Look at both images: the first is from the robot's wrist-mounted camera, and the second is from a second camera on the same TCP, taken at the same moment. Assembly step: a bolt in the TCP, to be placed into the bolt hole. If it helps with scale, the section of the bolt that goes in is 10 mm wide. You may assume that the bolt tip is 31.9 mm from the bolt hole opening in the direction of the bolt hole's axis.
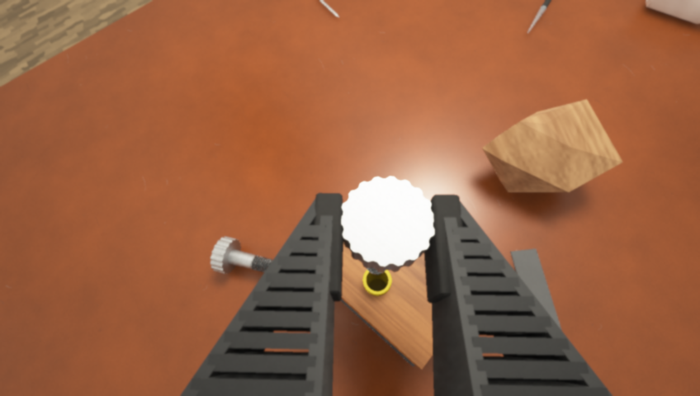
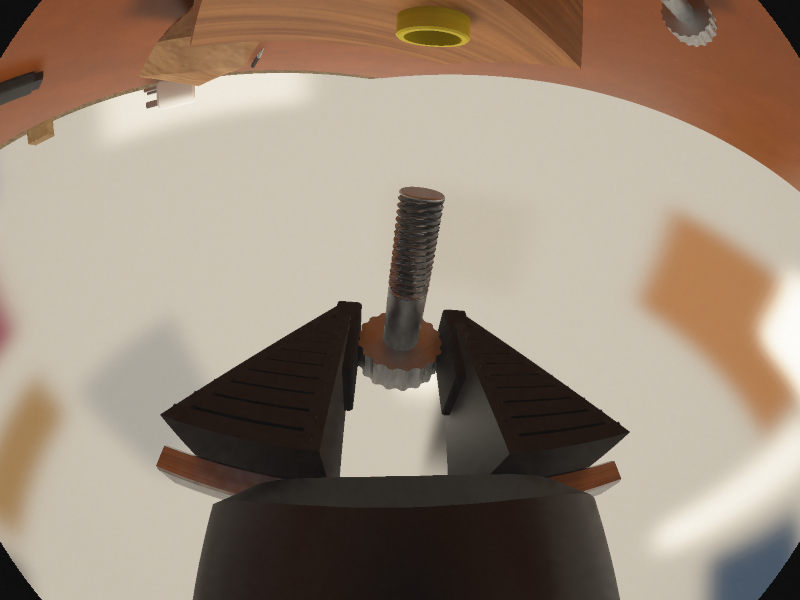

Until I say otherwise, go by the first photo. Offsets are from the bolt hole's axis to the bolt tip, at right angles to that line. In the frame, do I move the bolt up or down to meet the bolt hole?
down
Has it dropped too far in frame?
No
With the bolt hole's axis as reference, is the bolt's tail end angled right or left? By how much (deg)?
4° right
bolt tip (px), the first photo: [376, 261]
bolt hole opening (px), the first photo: [377, 279]
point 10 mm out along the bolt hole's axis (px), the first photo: [377, 276]
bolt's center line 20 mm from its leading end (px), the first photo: [379, 248]
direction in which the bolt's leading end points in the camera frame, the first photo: [0.01, 0.39, 0.92]
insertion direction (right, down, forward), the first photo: [0.08, 0.39, 0.92]
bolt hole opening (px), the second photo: [432, 38]
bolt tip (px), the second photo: [422, 192]
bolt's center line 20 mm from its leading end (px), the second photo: [410, 274]
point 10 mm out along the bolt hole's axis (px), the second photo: [430, 86]
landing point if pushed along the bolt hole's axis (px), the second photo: [431, 40]
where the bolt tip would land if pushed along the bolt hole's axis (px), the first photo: [377, 276]
